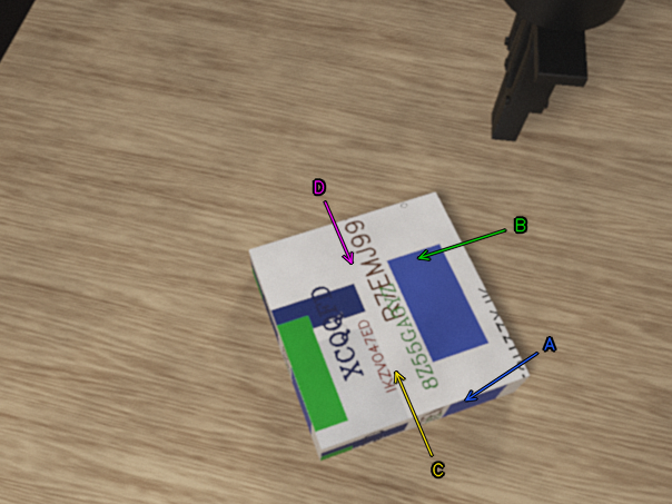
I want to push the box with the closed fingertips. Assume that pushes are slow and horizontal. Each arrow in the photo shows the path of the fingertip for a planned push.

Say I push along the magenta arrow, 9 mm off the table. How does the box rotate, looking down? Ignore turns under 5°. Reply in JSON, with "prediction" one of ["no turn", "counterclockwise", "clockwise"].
{"prediction": "no turn"}
